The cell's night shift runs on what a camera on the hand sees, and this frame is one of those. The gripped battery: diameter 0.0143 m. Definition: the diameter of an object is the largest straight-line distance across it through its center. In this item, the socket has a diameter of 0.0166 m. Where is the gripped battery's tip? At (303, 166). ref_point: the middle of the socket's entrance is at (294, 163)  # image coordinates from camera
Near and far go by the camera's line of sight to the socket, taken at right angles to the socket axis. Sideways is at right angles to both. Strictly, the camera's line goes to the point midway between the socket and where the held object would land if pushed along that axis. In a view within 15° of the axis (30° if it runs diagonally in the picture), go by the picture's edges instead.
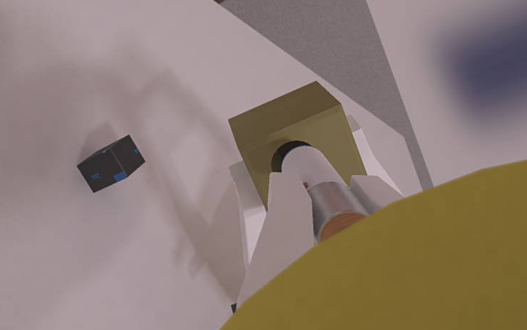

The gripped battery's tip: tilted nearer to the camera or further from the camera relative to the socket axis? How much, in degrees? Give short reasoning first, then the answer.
If it were straight, the gripped battery would be seen about 28° from end-on
It's seen about 23° from end-on
Its back end leans 28 - 23 = 5° nearer to the camera, so its tip points further from the camera
Answer: further, 5°
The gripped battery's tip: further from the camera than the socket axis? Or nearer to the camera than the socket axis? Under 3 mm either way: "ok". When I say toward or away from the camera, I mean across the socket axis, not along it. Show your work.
Tip at (303, 166), socket at (294, 163)
Gap along the axis ≈ 13.1 mm
Pushed straight in, it lands at (294, 150)
Its miss has a component of 11.0 px nearer to the camera
Scale that way ≈ 2.64 px/mm
Offset = 11.0 / 2.64 = 4.2 mm
Answer: nearer
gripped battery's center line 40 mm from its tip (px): (337, 220)
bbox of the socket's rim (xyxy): [271, 140, 318, 184]
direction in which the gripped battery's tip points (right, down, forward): [0.01, -0.26, 0.96]
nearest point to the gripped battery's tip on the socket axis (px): (304, 179)
